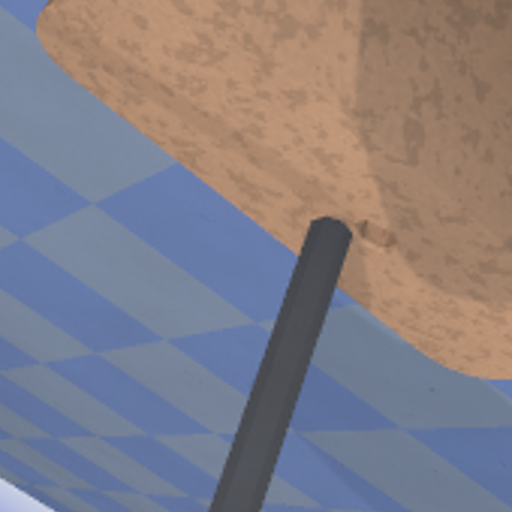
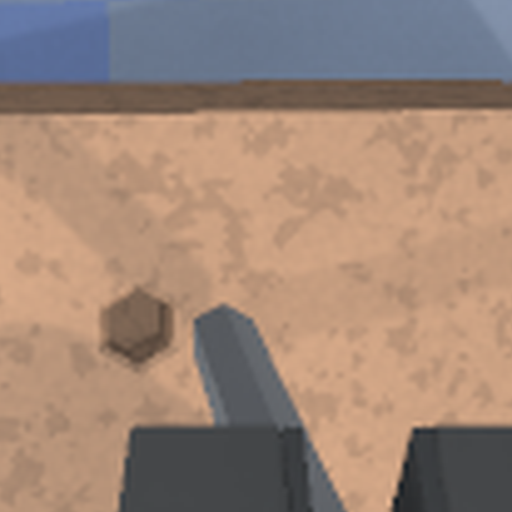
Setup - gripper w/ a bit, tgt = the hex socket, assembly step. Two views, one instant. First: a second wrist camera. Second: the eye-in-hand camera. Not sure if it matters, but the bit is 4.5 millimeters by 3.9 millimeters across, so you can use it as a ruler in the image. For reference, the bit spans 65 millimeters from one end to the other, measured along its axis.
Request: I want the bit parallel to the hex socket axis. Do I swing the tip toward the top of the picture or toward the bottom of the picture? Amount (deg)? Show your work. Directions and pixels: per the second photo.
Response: Tip at (222, 335)
10 mm back along its center line: (237, 373)
If it were straight, that would be at (257, 370)
The difference has a component of 2.5 px toward the bottom of the picture
At about 16.05 px/mm, that's 2.5 / 16.05 = 0.2 mm
Its tail end leans asin(0.2 / 10) = 1° that way, so its tip points toward the top of the picture
So: down, 1 degree

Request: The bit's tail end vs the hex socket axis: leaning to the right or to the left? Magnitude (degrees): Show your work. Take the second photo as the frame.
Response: Tip at (222, 335)
10 mm back along its center line: (237, 373)
If it were straight, that would be at (257, 370)
The difference has a component of 19.2 px to the left
At about 16.14 px/mm, that's 19.2 / 16.14 = 1.2 mm
Its tail end leans asin(1.2 / 10) = 7° that way, so its tip points to the right
So: left, 7 degrees

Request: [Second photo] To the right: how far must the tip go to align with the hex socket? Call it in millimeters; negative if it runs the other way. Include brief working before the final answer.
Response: Tip at (222, 335), hex socket at (140, 328)
Gap along the axis ≈ 2.1 mm
Pushed straight in, it lands at (215, 328)
Its miss has a component of 75.2 px to the right
Scale that way ≈ 14.62 px/mm
Offset = 75.2 / 14.62 = 5.1 mm
So: -5.1
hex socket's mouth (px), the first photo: (374, 237)
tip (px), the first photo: (333, 225)
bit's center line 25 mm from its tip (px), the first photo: (254, 452)
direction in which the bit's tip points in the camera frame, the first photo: [0.34, -0.86, 0.38]
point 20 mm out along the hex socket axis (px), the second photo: (199, 404)
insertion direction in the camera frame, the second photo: [-0.12, -0.15, 0.98]
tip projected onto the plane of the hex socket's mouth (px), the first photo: (341, 209)
